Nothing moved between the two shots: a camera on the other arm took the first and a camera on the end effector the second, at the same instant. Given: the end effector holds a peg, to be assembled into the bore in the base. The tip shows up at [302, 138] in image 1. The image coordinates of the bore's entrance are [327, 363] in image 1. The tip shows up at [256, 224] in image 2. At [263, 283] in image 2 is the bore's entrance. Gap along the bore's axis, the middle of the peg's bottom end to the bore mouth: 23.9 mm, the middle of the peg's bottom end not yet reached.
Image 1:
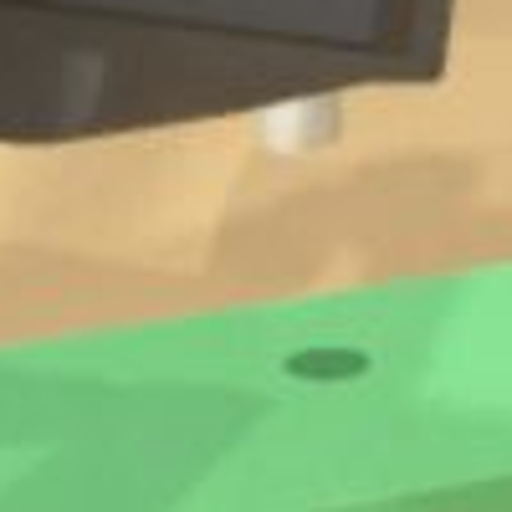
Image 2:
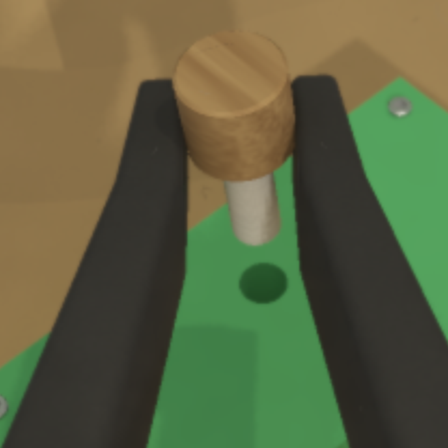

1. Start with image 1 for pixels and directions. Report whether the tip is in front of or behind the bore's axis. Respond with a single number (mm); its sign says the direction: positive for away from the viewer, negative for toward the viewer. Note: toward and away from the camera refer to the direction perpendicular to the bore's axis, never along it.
-6
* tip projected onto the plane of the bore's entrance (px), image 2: [264, 314]
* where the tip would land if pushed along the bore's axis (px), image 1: [305, 388]
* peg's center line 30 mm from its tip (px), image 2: [233, 90]
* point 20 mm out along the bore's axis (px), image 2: [257, 207]
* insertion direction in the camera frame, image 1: [-0.02, 0.97, 0.24]
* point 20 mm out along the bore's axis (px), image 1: [325, 158]
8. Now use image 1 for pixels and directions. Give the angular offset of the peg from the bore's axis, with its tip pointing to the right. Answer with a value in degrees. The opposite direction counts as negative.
3
